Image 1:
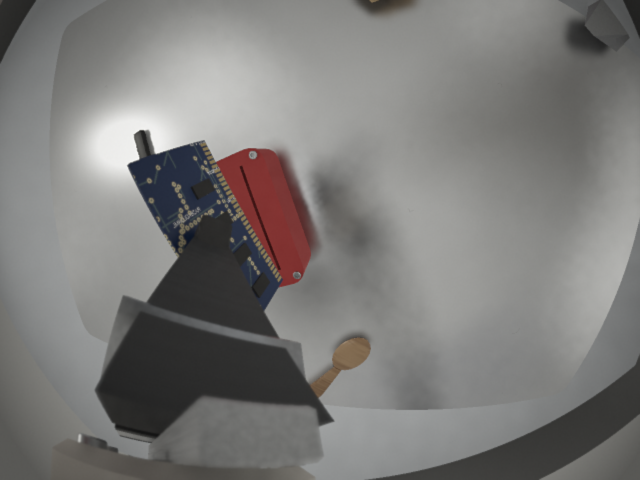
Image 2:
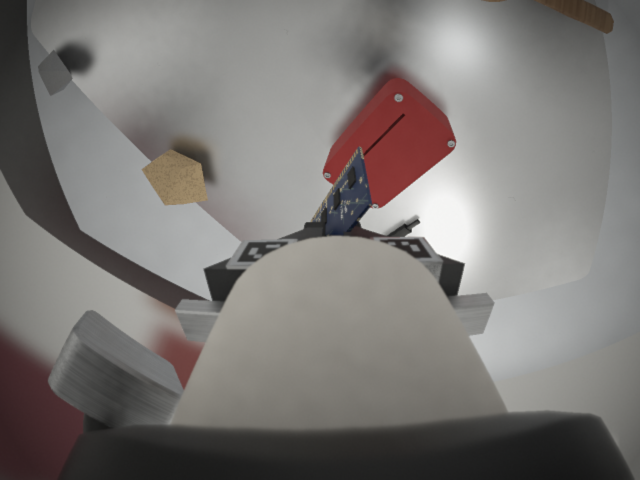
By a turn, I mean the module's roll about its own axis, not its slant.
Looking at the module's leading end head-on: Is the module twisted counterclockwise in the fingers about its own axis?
Yes
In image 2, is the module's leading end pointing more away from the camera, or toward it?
Away
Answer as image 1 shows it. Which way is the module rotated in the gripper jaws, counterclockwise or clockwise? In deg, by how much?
Clockwise, 27 degrees
